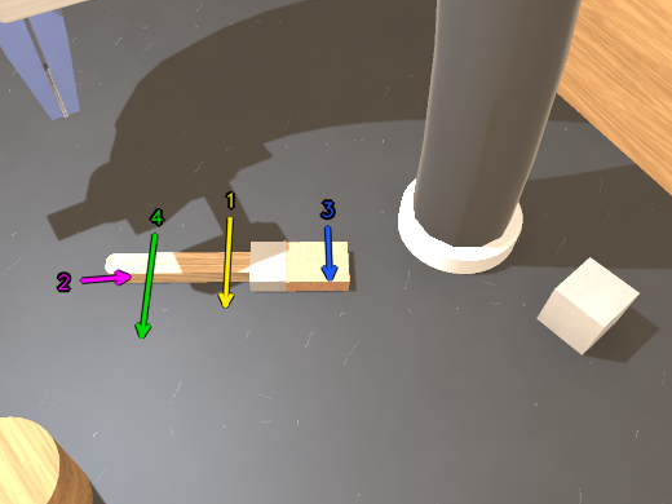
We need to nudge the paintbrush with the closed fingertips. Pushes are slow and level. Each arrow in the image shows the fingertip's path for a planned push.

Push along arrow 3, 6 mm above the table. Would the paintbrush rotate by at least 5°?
Yes

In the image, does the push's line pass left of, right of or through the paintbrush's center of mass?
Right of it

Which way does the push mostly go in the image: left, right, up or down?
down

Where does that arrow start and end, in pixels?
From (327, 227) to (329, 278)
